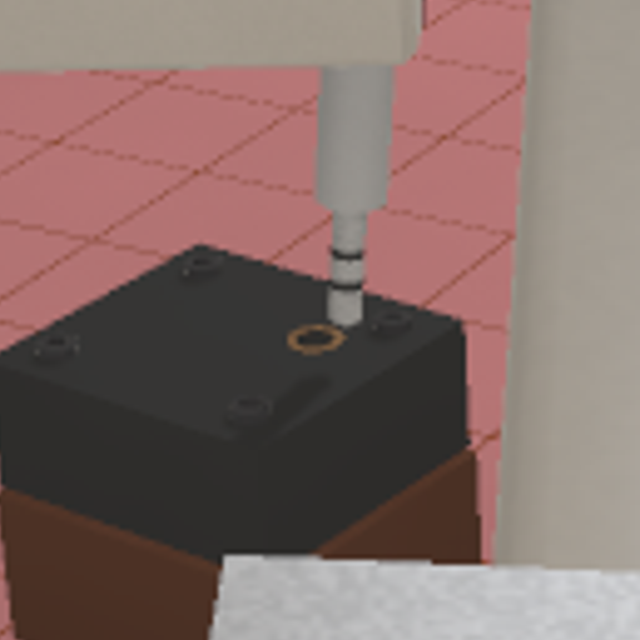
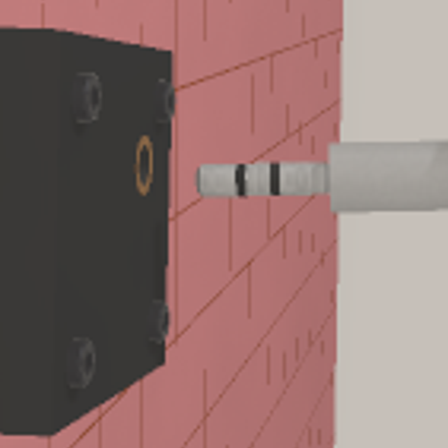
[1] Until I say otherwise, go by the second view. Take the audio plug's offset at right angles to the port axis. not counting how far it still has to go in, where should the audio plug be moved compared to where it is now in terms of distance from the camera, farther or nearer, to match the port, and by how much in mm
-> nearer, 5.7 mm
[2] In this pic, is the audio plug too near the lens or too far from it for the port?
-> Too far
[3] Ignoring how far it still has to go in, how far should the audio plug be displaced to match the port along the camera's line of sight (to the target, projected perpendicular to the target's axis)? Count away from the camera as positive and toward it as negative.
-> -5.7 mm
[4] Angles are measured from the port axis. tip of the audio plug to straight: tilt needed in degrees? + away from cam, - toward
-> +5°
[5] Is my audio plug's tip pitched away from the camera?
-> No.
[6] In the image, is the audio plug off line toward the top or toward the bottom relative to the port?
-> Toward the bottom
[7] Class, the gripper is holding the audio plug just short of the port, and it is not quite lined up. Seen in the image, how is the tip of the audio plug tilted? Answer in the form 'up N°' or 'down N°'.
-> down 4°
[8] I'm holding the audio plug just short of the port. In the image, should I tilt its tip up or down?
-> Up
